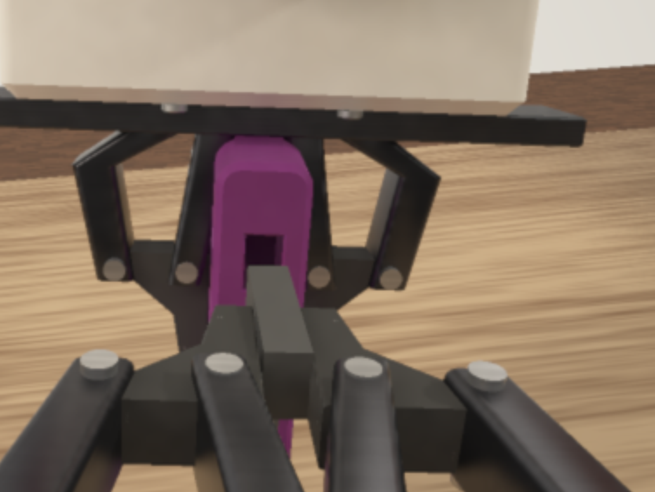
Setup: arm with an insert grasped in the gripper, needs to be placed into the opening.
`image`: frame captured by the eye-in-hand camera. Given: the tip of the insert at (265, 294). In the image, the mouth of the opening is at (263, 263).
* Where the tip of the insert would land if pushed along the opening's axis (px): (259, 258)
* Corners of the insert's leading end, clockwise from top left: (248, 265), (287, 266), (283, 322), (244, 321)
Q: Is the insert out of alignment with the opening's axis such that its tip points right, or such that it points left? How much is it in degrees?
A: Left, 1°
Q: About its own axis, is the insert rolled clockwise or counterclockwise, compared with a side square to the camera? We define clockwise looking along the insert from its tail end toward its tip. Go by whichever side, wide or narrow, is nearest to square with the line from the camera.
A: Clockwise
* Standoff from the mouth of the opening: 15 mm
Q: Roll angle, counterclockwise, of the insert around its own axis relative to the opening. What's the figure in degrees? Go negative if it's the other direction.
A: 0
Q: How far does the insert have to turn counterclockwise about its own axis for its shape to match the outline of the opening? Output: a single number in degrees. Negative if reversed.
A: 0
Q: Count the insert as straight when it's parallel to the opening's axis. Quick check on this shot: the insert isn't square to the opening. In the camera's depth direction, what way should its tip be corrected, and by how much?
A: Away from the camera, 2°
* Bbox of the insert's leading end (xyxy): [244, 265, 287, 322]
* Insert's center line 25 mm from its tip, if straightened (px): (279, 376)
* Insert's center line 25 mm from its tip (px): (284, 381)
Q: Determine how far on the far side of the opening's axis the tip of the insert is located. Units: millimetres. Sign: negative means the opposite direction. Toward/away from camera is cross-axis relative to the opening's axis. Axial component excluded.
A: -1
